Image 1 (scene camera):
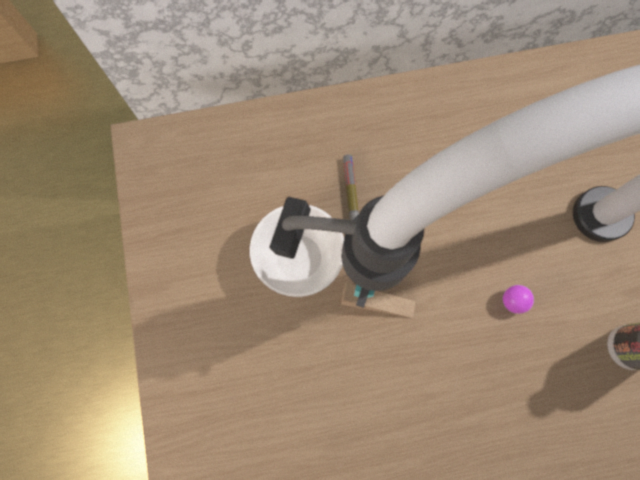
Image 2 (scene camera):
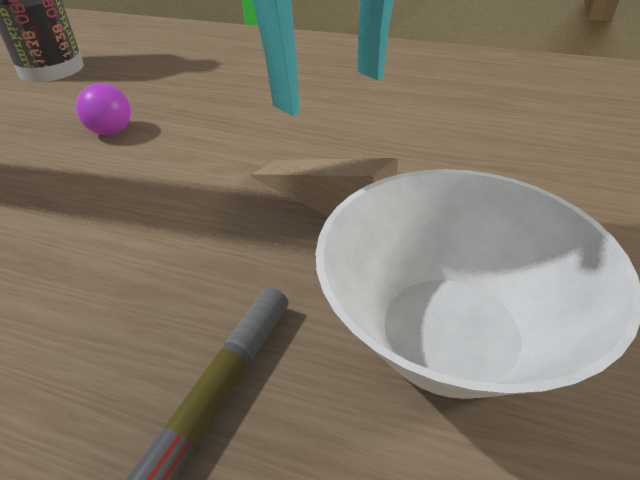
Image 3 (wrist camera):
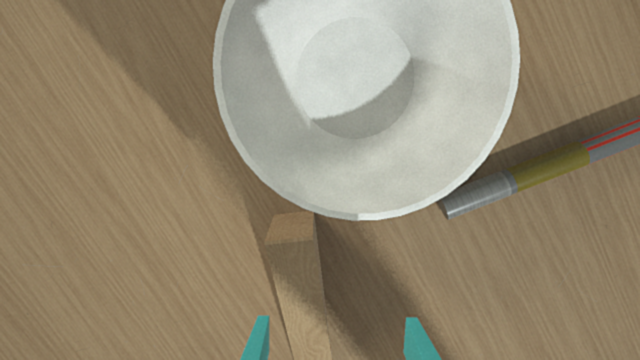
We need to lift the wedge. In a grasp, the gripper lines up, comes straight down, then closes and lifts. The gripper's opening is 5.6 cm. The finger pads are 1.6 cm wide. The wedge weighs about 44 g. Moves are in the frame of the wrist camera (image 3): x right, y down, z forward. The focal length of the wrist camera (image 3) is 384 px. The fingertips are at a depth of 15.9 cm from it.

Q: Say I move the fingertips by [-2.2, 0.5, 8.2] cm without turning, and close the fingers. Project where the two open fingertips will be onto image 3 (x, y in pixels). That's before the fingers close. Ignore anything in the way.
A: [252, 288] and [341, 289]

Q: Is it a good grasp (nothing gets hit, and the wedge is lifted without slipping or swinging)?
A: Yes

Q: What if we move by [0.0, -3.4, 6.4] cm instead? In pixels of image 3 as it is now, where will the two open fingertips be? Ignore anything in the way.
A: [284, 230] and [380, 231]

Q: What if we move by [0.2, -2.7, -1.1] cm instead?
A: [269, 275] and [415, 277]

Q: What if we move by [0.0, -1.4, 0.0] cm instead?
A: [269, 299] and [404, 302]

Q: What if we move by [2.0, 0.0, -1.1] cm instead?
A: [318, 344] and [463, 346]
